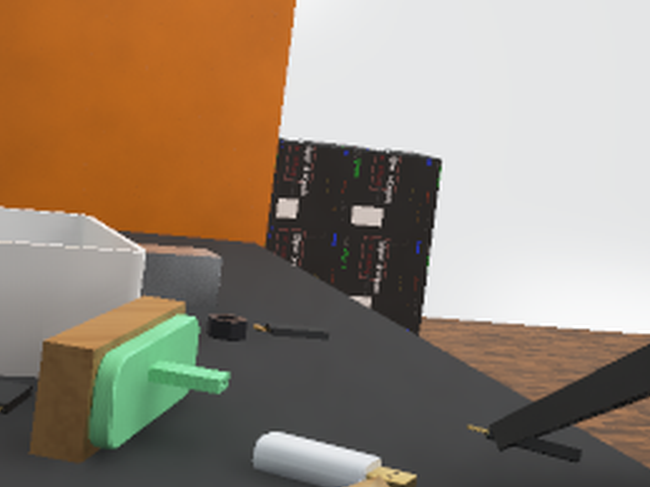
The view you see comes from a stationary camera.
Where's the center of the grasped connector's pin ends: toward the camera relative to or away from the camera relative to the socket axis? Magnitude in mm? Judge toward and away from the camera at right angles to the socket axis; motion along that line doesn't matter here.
Can't tell exactly from this view: probably between 6.0 mm toward and 11.0 mm away. A closer look or another angle would help.

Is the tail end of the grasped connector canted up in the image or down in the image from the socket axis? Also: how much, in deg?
5 degrees down

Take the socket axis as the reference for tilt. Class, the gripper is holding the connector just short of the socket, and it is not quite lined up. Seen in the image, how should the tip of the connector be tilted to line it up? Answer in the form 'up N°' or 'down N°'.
down 5°

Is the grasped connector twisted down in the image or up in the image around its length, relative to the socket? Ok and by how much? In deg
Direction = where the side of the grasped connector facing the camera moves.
Unclear from this view: somewhere between 51 degrees up and 9 degrees up. I'd look again from closer, or from another side.

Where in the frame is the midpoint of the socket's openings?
(224, 383)

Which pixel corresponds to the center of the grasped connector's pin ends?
(467, 426)

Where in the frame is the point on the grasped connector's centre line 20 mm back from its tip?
(532, 444)

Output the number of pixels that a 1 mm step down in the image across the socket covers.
3.2

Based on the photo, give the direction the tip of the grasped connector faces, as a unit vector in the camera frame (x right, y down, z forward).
[-0.96, -0.23, 0.16]

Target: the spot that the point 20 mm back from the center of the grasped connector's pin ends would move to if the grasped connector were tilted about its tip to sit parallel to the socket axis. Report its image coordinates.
(533, 438)

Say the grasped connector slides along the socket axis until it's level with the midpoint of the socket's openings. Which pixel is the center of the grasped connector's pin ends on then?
(224, 383)

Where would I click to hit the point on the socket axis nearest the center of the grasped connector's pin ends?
(467, 426)
